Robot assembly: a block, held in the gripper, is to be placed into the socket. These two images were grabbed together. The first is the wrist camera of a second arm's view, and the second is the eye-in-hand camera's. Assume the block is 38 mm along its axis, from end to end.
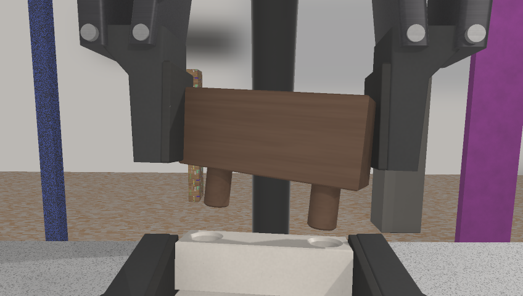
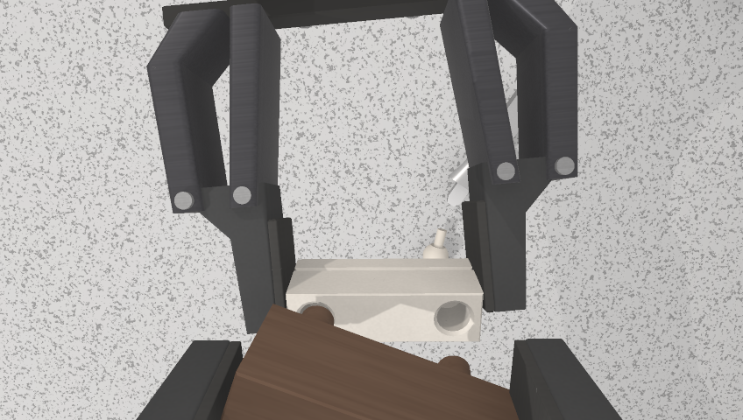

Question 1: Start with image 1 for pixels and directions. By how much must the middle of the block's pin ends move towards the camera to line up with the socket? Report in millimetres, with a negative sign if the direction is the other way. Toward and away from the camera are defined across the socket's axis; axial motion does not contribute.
3.3
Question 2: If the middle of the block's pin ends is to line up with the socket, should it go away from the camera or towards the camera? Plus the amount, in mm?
Towards, 3.3 mm
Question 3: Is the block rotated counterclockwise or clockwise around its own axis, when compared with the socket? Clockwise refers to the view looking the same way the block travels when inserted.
Clockwise
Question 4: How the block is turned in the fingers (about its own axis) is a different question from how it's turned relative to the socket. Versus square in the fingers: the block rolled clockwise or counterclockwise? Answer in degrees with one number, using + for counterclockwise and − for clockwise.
-20.6
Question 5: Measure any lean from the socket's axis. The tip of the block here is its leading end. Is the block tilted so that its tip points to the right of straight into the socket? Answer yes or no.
no
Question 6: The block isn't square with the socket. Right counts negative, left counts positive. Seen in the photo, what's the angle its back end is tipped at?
-4.5°
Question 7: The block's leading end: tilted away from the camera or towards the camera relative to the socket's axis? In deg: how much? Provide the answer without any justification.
Away, 0.7°
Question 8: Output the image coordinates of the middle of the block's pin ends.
[265, 215]
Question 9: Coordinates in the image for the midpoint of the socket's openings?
[264, 239]
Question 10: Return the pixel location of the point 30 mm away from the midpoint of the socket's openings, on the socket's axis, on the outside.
[267, 141]
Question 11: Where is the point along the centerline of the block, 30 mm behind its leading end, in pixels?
[275, 120]
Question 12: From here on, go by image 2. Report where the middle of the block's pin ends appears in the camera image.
[385, 343]
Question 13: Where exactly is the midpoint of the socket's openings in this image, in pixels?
[384, 318]
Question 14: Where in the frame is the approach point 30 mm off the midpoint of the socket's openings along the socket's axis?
[386, 395]
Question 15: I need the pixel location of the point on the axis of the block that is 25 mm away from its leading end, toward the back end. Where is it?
[378, 412]
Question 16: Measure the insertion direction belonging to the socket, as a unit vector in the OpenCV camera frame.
[0.00, -0.34, 0.94]
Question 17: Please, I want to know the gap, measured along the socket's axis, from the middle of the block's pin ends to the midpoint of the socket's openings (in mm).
6.6 mm
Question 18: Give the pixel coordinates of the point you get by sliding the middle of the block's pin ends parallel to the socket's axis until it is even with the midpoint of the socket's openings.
[385, 329]
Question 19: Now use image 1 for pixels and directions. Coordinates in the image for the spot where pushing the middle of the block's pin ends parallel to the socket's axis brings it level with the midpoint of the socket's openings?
[264, 236]
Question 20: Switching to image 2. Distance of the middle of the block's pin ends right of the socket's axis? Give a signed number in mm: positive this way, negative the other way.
0.1
